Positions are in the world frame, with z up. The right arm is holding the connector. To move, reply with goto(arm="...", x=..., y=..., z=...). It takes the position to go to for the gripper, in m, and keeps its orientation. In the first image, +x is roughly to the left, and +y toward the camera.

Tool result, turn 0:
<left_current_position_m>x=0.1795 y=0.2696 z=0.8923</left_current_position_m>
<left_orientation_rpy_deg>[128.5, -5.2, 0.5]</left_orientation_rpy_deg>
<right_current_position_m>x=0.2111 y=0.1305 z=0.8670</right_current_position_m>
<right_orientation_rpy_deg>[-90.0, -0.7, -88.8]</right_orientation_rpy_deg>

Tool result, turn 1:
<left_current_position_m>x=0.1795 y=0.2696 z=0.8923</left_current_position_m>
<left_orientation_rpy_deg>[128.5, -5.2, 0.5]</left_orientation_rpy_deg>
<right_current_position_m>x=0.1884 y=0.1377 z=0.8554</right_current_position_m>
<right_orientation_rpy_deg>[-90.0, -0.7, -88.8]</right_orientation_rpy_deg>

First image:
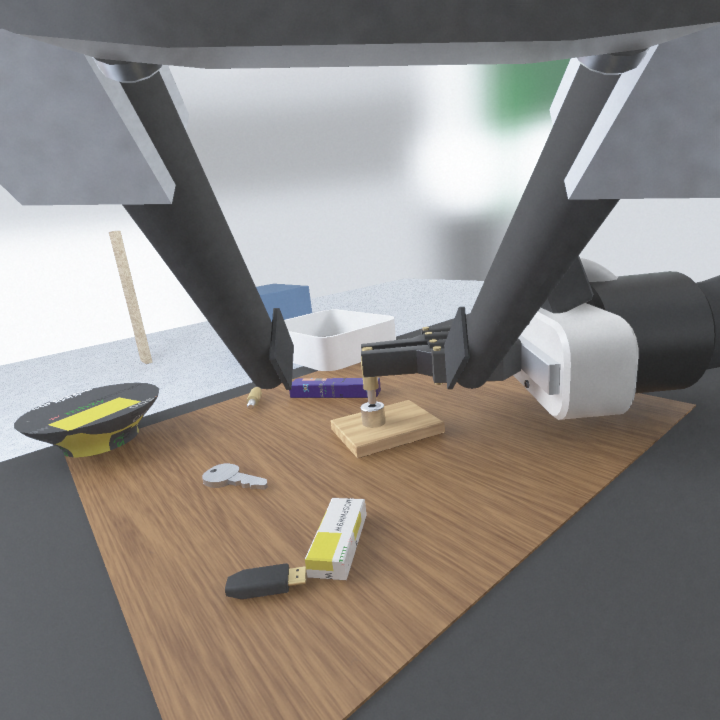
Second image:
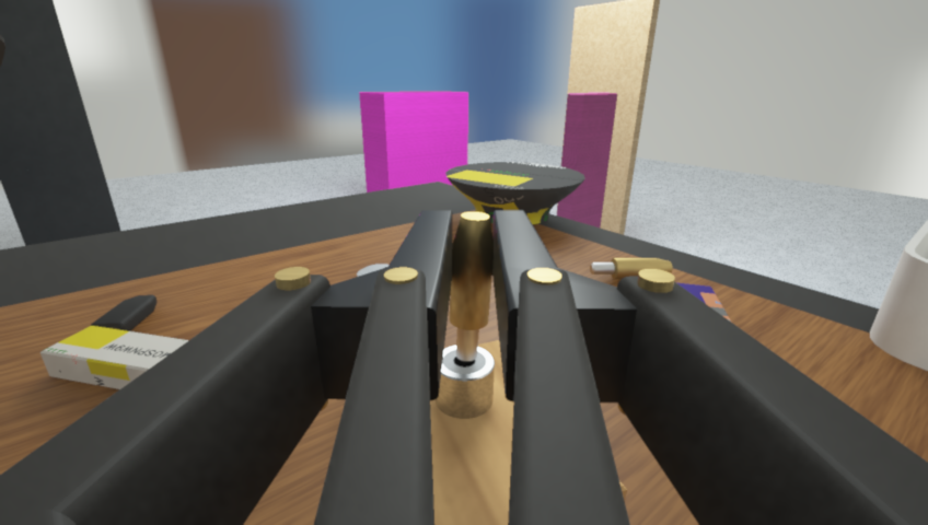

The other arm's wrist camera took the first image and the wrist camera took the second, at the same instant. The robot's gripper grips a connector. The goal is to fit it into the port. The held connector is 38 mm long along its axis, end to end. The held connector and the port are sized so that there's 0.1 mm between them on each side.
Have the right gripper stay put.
goto(arm="right", x=0.1884, y=0.1377, z=0.8554)
